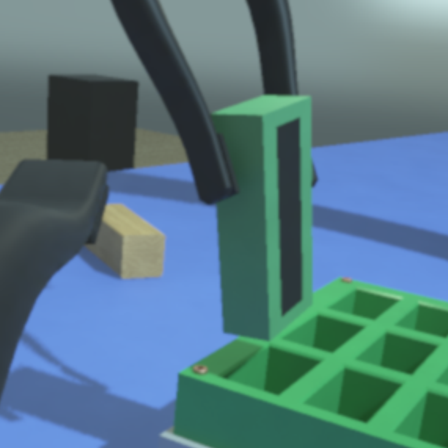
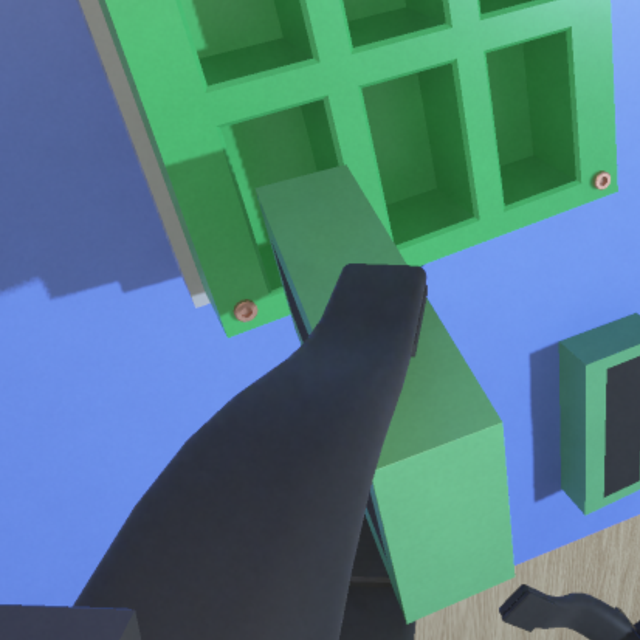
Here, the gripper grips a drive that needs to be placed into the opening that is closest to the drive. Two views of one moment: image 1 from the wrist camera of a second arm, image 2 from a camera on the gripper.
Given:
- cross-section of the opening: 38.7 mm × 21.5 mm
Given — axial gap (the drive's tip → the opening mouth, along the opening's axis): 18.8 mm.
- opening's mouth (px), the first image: (273, 367)
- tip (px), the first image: (269, 318)
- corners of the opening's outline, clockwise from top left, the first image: (219, 376), (269, 343), (322, 358), (277, 394)
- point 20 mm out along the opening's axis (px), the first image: (279, 314)
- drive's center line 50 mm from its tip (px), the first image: (264, 174)
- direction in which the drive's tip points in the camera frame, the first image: [0.07, 0.92, 0.38]
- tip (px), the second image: (319, 250)
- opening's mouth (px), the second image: (297, 199)
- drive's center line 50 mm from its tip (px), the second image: (399, 420)
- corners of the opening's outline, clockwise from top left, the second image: (221, 129), (324, 100), (362, 259), (272, 292)
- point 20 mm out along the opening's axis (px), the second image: (328, 235)
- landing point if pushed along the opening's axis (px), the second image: (291, 216)
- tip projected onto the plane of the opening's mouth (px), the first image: (263, 368)
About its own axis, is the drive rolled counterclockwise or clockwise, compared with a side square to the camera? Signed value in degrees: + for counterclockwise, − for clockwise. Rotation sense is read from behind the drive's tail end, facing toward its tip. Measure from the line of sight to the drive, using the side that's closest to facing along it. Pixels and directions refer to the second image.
-10
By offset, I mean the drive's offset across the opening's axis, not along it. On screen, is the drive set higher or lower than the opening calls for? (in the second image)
lower
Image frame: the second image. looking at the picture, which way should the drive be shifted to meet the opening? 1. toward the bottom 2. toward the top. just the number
2
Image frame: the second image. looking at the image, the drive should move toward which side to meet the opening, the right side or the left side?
the right side
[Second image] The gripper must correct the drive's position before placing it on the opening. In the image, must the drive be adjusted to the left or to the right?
To the right
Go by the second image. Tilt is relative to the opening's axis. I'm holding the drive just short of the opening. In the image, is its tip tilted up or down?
Up
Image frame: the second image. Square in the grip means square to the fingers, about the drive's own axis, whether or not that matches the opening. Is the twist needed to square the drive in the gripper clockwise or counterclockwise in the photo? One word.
clockwise
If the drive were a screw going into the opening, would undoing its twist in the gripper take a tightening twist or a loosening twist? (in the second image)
It would take a tightening twist of 10 degrees.
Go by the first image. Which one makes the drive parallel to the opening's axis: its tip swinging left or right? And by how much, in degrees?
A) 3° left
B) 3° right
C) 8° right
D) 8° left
D
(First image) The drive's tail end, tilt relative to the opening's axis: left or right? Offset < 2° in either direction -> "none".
left
